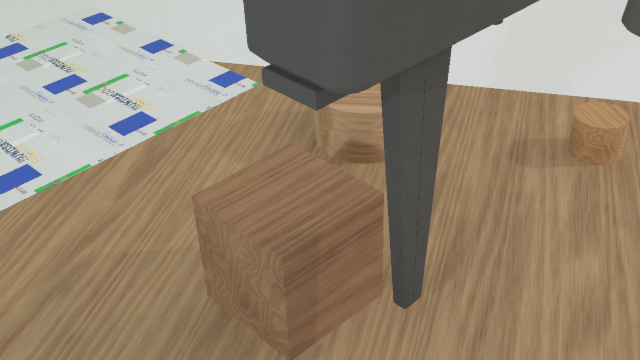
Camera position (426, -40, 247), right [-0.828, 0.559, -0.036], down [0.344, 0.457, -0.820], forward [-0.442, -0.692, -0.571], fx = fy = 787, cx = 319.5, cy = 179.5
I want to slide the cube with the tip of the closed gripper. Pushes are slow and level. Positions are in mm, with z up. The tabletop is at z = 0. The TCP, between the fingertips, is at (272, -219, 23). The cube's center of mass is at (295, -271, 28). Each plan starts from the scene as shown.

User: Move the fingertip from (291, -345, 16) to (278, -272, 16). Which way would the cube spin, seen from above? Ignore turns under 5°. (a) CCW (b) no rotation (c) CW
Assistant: c

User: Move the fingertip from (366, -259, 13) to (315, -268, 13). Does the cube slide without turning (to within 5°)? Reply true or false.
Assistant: true

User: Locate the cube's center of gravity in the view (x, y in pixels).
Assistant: (291, 247)

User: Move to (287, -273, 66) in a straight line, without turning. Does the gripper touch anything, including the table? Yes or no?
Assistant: Yes

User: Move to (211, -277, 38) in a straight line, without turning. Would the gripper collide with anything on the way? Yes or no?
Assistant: No

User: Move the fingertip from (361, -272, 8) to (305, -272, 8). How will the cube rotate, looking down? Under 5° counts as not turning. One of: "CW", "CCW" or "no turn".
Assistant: no turn

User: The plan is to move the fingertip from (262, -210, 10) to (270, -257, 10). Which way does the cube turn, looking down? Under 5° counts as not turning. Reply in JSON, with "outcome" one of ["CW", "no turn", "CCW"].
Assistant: {"outcome": "CCW"}

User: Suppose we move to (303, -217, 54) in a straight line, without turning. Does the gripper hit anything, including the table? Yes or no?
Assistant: No

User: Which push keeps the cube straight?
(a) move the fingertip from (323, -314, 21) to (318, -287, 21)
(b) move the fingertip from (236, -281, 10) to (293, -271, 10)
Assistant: (b)

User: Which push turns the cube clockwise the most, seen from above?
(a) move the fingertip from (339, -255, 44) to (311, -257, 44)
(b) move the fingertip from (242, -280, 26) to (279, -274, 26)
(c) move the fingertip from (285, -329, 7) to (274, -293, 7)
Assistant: (c)

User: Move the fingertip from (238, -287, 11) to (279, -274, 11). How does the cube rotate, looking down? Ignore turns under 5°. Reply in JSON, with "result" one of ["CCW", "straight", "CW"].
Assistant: {"result": "straight"}

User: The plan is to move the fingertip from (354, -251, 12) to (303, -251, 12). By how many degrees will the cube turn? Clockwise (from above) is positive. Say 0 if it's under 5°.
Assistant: -24

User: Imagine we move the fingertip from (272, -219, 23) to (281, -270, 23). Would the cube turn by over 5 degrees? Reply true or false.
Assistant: true

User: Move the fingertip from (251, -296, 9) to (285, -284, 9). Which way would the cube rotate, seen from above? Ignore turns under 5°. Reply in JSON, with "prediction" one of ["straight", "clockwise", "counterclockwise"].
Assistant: {"prediction": "counterclockwise"}
